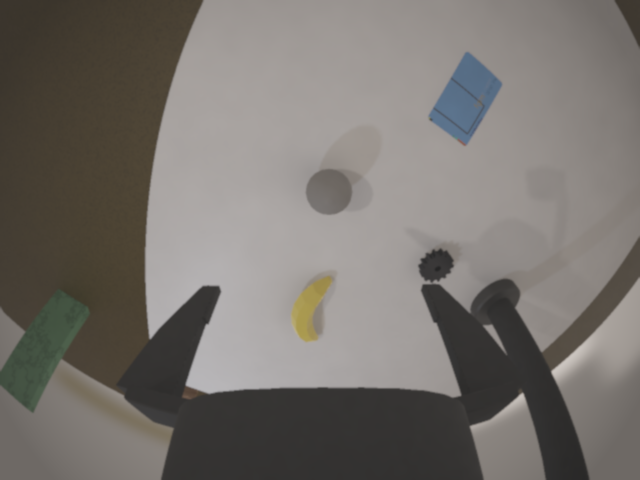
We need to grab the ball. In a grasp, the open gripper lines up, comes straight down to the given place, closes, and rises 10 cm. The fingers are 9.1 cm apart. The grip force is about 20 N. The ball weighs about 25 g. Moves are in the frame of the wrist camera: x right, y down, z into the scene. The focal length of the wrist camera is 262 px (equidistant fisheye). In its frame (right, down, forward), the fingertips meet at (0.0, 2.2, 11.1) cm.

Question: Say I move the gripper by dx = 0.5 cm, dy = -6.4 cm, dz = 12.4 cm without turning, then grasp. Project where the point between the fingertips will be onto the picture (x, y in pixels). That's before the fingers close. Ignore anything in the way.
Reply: (326, 192)

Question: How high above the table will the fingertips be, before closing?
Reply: 2.5 cm

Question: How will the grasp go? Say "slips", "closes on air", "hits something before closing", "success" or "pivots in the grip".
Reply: success

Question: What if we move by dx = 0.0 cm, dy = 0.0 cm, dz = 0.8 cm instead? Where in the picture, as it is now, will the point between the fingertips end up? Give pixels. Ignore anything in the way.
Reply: (320, 286)

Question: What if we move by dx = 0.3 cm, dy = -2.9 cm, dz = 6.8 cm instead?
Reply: (324, 228)

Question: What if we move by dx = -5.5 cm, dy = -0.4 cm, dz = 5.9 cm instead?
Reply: (240, 266)

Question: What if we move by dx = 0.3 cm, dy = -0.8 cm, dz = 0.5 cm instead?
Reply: (327, 271)

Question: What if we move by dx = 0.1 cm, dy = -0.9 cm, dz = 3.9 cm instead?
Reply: (322, 262)

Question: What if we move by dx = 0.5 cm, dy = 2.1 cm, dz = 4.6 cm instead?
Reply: (328, 308)

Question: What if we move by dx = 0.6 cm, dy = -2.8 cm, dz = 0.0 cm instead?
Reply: (335, 224)

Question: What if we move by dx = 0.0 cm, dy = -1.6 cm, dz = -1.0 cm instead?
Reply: (321, 255)
